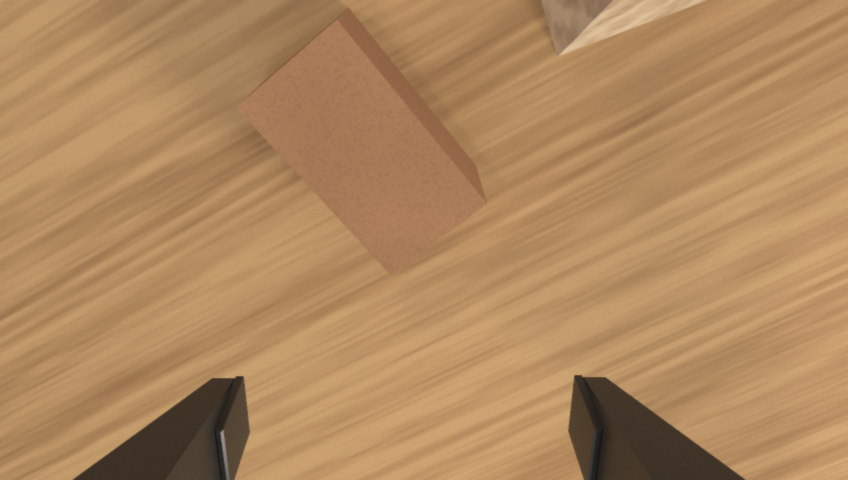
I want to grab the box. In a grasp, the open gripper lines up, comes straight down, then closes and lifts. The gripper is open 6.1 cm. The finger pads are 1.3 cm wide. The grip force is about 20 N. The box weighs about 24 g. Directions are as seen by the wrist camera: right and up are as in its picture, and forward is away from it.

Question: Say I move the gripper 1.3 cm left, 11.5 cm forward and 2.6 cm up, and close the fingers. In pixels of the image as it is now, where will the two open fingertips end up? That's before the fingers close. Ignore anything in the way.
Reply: [294, 253] and [466, 253]

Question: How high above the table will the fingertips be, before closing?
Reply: 0.8 cm

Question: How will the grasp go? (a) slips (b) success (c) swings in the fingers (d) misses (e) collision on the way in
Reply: a

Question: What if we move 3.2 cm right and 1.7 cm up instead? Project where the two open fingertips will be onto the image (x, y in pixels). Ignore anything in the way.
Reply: [418, 314] and [740, 313]

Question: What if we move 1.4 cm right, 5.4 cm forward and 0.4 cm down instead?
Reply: [351, 372] and [580, 371]

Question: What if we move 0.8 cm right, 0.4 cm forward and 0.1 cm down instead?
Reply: [293, 406] and [607, 405]
